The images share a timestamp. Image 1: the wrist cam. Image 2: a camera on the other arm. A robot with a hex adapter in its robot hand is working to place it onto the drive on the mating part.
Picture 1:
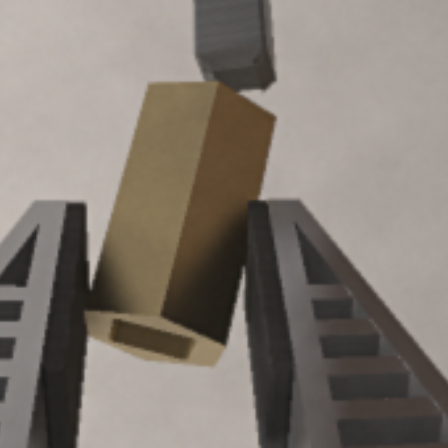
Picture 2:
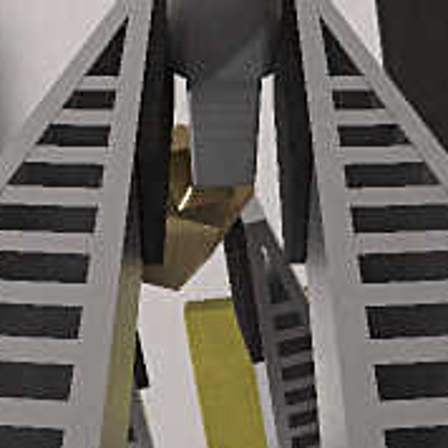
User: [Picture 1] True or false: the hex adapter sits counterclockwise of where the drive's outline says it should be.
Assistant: False.
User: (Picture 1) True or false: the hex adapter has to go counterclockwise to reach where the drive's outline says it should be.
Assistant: True.
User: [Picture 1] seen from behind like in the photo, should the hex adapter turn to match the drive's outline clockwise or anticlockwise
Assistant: anticlockwise
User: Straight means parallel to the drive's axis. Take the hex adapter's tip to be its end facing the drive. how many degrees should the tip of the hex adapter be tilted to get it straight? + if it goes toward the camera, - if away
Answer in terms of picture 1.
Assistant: -3°
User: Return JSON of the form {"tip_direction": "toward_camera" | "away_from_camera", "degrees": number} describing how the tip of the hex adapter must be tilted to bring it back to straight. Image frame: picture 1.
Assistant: {"tip_direction": "away_from_camera", "degrees": 3}
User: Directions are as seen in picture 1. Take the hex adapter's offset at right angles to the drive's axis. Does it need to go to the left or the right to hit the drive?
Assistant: right
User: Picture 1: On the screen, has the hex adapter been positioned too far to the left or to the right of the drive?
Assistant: It has been positioned too far to the left.
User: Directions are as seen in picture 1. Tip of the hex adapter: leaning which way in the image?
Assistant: Right
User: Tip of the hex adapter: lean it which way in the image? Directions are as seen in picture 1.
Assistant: Left
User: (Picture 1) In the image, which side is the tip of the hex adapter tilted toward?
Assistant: Right
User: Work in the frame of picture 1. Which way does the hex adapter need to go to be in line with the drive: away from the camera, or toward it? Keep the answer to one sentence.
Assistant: It needs to go toward the camera.
